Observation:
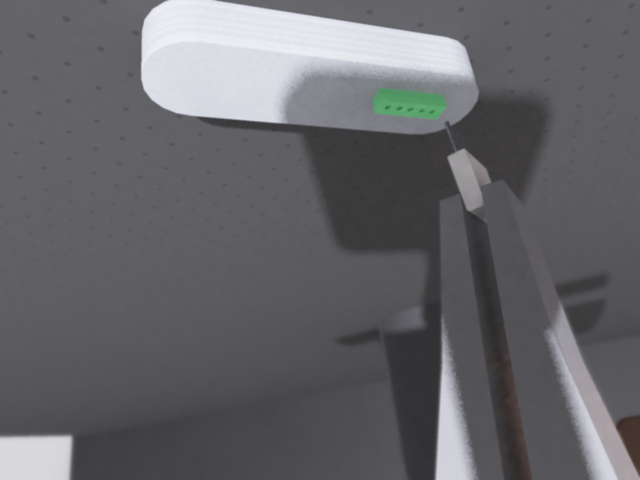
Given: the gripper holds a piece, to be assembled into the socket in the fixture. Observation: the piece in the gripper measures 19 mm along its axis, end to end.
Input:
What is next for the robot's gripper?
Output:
Tilt the piece's rear end 5.3 degrees left and 4.3 degrees closer to the camera, pivoting on its tip. Twist it 37.4 degrees counterclockwise, as seen from its rear end. Move the piece 7.5 mm left and 5.6 mm closer to the camera. Then guide it straight in.
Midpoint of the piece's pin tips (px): (455, 131)
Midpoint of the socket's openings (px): (410, 110)
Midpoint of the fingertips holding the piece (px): (481, 198)
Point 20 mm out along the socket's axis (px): (431, 196)
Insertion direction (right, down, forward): [-0.13, -0.91, 0.39]
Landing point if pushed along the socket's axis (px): (450, 114)
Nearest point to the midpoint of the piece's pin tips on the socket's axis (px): (414, 127)
